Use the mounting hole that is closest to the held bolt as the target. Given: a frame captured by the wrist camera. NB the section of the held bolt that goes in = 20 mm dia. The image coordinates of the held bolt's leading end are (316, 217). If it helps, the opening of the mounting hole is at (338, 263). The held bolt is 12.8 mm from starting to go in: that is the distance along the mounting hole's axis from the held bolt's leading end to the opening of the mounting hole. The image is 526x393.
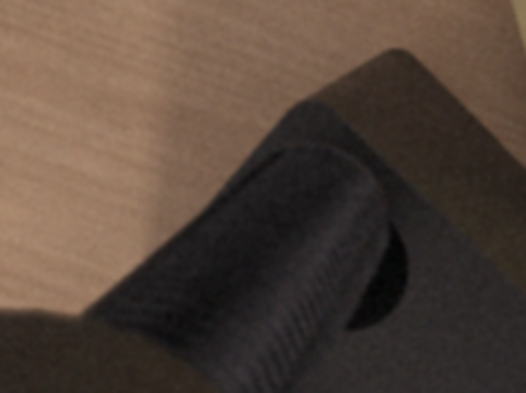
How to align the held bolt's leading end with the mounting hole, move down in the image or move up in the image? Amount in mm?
9.6 mm down
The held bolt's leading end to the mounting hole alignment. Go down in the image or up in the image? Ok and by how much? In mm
9.6 mm down
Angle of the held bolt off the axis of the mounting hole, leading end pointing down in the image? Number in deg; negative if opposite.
0
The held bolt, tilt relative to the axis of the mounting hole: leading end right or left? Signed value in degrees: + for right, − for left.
-3
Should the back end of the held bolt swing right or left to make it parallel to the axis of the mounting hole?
Left
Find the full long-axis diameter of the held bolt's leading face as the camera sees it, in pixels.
143
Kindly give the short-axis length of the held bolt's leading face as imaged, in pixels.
131
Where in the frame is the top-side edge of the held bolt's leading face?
(310, 146)
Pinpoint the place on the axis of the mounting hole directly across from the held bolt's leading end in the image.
(318, 288)
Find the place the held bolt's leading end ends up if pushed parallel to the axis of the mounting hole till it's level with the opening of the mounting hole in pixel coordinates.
(337, 196)
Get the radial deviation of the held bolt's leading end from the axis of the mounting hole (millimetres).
9.6
